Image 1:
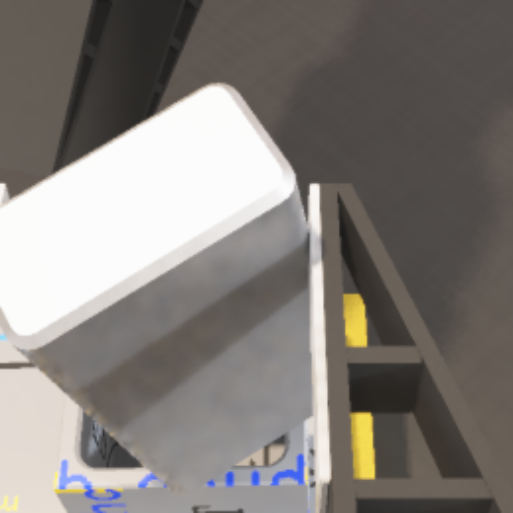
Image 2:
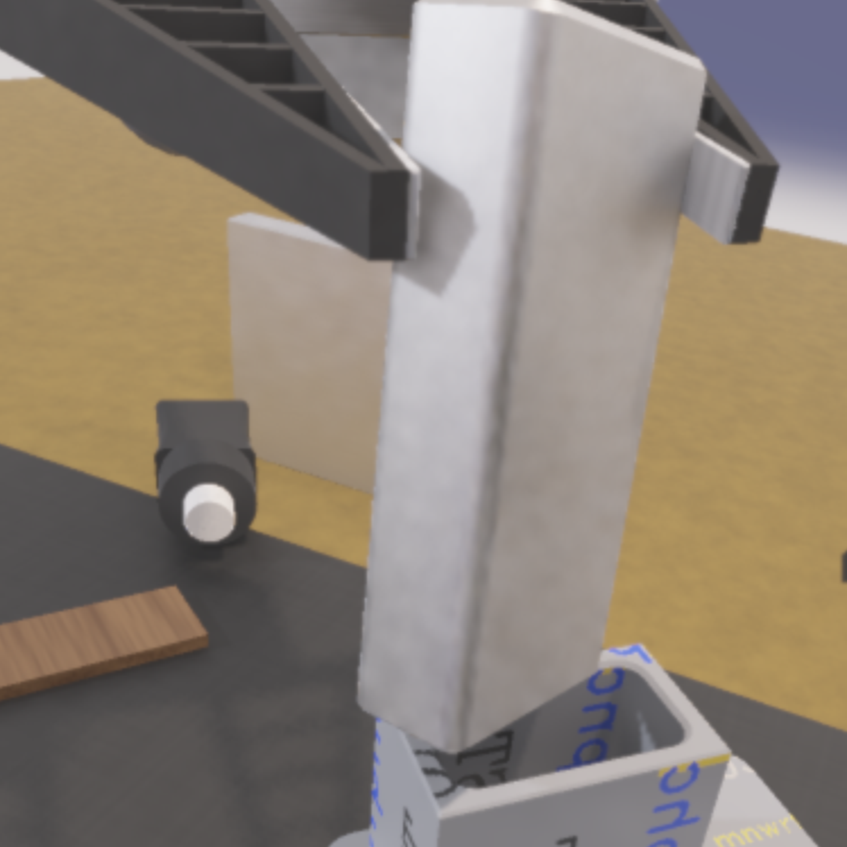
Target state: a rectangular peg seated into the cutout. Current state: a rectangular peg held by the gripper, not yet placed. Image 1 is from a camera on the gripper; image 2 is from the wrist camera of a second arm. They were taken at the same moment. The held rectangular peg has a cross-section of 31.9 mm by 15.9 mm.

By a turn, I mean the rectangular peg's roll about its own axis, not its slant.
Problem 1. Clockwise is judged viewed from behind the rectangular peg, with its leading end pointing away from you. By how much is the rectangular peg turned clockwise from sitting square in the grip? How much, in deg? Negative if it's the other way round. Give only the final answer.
-30.9
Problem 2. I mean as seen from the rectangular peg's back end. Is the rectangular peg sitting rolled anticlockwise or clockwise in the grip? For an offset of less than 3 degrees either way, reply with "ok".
Anticlockwise
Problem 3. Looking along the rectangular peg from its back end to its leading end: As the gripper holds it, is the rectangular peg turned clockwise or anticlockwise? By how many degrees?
Anticlockwise, 30.9 degrees
